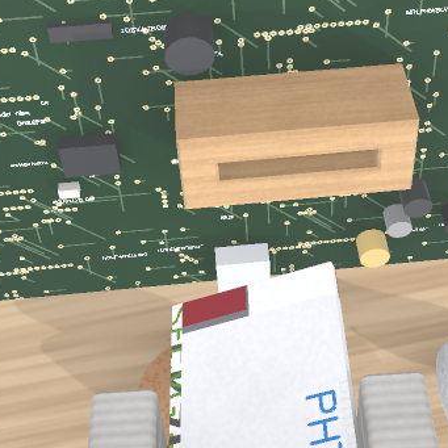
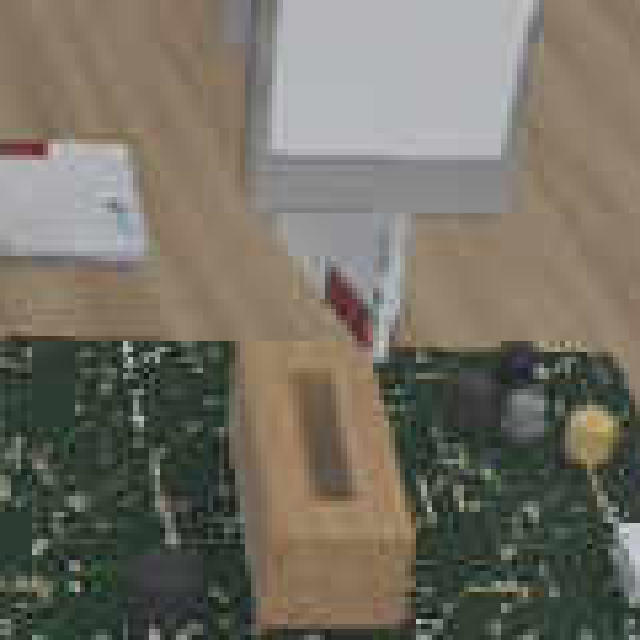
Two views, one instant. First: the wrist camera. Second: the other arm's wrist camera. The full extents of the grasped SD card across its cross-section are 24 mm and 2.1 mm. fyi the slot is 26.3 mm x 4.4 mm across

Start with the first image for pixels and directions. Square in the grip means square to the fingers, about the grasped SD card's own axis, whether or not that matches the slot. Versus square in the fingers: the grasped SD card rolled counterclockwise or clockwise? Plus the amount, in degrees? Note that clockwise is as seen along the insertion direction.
Counterclockwise, 19 deg
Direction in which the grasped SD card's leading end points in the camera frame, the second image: [-0.11, 0.69, 0.72]

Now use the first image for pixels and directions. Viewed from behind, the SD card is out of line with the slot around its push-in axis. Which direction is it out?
Counterclockwise

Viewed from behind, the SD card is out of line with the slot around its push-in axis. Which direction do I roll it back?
Clockwise
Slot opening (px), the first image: (298, 167)

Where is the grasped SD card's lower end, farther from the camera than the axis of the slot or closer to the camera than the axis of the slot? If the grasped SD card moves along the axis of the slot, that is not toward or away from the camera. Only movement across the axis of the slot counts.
Closer

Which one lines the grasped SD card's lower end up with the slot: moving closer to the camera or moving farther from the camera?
Farther
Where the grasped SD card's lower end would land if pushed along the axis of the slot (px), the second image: (308, 479)
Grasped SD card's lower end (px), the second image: (331, 297)

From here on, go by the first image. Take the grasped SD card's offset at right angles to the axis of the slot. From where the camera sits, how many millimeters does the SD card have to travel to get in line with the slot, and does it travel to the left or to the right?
9.3 mm, to the right

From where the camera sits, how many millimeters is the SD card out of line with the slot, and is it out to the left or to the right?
9.3 mm, to the left
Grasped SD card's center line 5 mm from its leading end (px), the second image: (335, 256)
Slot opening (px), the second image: (321, 431)
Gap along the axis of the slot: 24.0 mm
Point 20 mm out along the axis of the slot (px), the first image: (315, 268)
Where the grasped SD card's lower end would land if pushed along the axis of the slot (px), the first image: (240, 161)
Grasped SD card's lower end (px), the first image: (252, 287)
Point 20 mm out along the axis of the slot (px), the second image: (340, 283)
